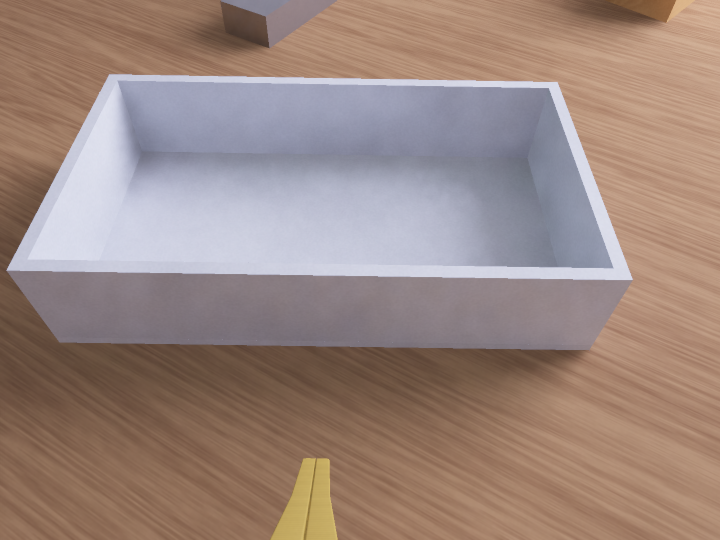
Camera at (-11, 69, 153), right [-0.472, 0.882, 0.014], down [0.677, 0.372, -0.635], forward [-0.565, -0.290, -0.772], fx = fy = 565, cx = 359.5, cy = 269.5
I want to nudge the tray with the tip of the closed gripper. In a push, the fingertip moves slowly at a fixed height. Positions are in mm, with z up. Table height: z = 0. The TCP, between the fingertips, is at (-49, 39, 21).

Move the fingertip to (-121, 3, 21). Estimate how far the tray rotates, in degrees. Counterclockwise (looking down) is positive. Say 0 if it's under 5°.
0

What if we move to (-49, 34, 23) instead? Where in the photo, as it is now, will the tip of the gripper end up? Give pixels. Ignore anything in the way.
(297, 457)
